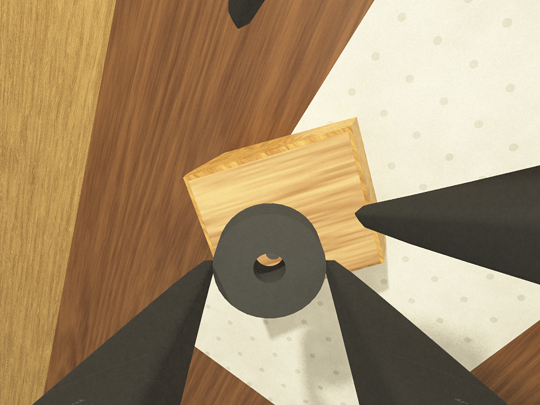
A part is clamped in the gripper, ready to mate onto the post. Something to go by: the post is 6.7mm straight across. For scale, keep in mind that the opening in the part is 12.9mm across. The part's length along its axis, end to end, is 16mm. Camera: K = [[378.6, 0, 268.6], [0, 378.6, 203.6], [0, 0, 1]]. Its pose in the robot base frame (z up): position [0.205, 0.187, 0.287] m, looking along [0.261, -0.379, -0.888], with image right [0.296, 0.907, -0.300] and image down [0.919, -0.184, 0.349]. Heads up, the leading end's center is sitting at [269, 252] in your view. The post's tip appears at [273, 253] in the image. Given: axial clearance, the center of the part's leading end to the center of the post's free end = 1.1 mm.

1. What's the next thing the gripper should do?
It's lined up and straight, so push it straight on.
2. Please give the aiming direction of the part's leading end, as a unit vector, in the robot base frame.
[0.00, -0.31, -0.95]
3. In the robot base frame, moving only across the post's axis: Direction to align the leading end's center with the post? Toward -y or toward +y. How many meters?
0.001 m +y
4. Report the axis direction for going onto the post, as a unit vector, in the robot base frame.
[0.00, -0.31, -0.95]
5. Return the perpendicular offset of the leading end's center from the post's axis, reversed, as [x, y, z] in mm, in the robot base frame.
[1.3, 1.3, -0.4]
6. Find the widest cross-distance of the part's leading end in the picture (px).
103
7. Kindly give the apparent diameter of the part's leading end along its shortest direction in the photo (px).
95
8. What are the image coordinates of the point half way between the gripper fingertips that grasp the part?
[269, 264]
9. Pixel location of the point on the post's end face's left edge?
[267, 253]
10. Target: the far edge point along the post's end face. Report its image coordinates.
[273, 258]
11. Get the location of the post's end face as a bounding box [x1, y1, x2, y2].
[267, 247, 279, 258]
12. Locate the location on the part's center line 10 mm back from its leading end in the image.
[269, 262]
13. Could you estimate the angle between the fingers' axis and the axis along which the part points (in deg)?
0
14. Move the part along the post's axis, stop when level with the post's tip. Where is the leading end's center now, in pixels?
[269, 251]
